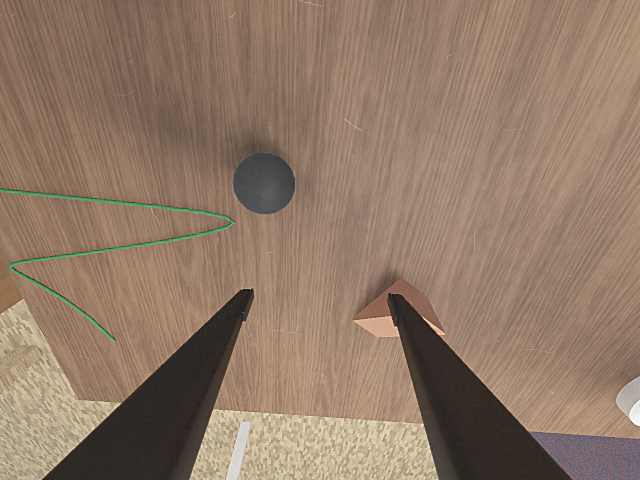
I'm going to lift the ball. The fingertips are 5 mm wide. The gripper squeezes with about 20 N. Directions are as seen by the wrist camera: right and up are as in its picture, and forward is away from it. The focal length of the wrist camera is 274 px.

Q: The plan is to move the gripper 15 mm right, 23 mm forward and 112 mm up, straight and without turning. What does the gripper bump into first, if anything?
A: Nothing
